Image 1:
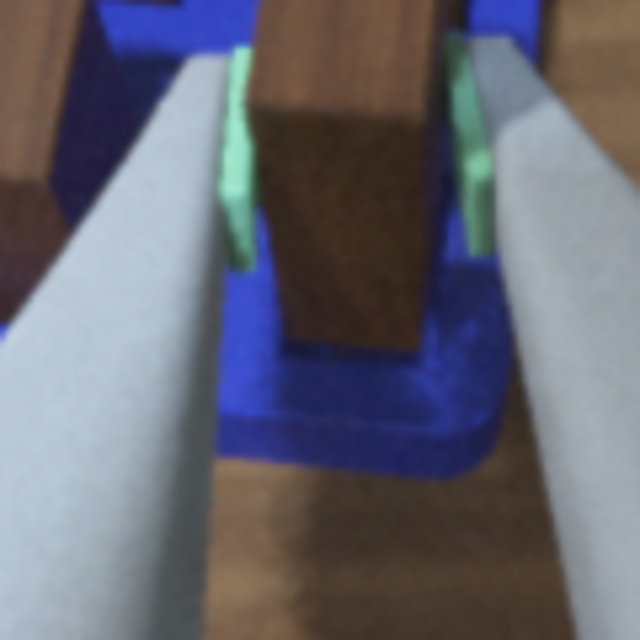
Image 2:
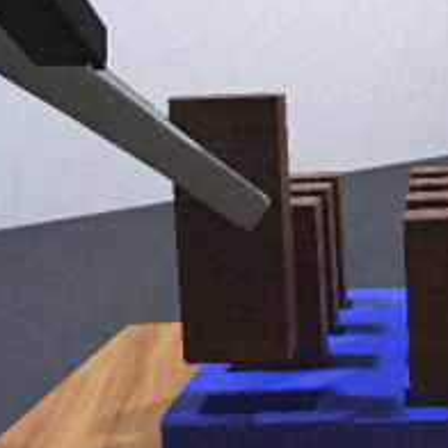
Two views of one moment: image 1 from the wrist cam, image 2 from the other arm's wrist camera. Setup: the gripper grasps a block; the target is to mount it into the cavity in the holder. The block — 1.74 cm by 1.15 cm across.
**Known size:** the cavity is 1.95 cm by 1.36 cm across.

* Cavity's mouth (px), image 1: (370, 255)
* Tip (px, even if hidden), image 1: (365, 251)
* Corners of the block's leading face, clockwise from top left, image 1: (316, 158), (436, 170), (417, 349), (290, 335)
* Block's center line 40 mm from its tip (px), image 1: (351, 17)
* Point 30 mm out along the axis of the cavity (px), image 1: (362, 108)
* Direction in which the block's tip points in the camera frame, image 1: [0.02, 0.46, 0.89]
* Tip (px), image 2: (241, 355)
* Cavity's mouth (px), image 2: (261, 401)
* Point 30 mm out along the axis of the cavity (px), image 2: (250, 225)
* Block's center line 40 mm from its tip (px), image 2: (229, 115)
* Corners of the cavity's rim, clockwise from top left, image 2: (211, 392), (322, 388), (315, 410), (197, 414)
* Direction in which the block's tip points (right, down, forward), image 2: [0.03, 0.98, 0.18]
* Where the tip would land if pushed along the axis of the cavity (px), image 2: (245, 401)
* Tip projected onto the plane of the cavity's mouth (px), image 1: (367, 284)

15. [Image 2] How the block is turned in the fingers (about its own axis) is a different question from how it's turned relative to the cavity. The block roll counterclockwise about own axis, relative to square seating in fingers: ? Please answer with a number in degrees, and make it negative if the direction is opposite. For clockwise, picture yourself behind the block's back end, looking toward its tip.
-10

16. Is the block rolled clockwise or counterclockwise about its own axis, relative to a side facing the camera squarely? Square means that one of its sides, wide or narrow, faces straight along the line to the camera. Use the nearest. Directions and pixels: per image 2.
Clockwise

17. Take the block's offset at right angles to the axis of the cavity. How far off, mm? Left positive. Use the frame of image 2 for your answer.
2.8 mm

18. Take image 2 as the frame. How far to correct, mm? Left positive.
-2.8 mm
